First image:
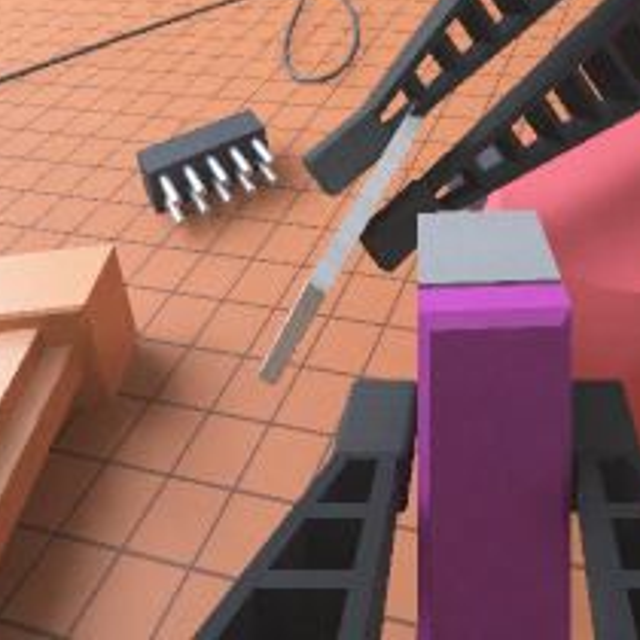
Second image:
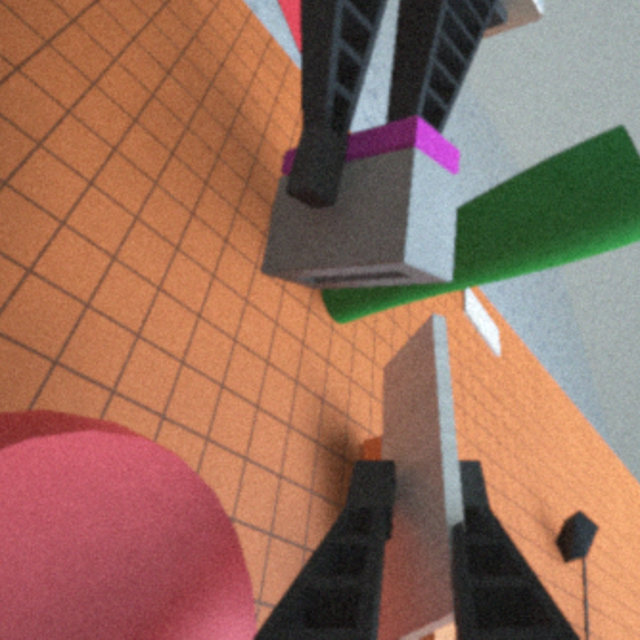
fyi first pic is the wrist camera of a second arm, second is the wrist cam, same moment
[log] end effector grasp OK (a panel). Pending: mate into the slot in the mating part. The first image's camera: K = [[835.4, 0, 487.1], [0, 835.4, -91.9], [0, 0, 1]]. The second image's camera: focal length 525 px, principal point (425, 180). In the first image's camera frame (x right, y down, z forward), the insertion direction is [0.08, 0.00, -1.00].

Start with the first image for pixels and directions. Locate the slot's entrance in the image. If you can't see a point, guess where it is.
(476, 344)
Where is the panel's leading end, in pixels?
(290, 336)
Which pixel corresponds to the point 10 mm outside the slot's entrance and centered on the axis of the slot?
(472, 313)
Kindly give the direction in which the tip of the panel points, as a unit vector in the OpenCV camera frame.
[-0.26, 0.35, -0.90]
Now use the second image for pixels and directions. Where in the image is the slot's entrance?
(352, 277)
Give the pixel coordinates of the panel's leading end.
(412, 342)
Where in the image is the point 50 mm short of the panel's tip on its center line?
(419, 575)
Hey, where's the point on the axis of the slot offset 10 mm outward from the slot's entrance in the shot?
(346, 323)
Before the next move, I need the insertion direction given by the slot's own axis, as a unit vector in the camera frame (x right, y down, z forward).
[0.08, -0.92, 0.39]
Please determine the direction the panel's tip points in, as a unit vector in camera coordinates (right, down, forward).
[-0.05, -0.63, 0.77]
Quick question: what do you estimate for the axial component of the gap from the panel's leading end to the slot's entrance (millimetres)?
10 mm
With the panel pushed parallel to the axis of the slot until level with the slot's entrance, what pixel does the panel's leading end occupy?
(416, 303)
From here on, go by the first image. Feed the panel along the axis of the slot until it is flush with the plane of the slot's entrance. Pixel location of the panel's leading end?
(279, 371)
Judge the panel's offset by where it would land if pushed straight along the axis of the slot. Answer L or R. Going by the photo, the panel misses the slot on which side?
L
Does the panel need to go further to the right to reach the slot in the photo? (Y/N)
Y
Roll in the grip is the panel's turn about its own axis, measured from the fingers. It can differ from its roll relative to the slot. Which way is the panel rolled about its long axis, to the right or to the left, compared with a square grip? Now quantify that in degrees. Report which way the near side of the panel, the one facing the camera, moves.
left, 29°
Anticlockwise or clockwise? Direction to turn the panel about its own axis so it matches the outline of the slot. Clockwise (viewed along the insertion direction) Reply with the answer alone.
clockwise
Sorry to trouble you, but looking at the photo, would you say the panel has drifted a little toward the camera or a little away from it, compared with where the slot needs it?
away
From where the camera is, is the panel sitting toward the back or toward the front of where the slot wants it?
back
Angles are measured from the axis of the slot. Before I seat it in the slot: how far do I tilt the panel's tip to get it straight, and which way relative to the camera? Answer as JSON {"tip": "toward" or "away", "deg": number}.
{"tip": "toward", "deg": 24}
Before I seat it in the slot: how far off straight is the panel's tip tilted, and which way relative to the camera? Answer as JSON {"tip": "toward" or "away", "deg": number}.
{"tip": "away", "deg": 24}
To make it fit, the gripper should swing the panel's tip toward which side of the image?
Right
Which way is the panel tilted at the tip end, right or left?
Left
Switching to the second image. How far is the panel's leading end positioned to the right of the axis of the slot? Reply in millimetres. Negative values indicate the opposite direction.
16
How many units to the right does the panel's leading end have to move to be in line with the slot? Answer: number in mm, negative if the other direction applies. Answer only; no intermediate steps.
-16
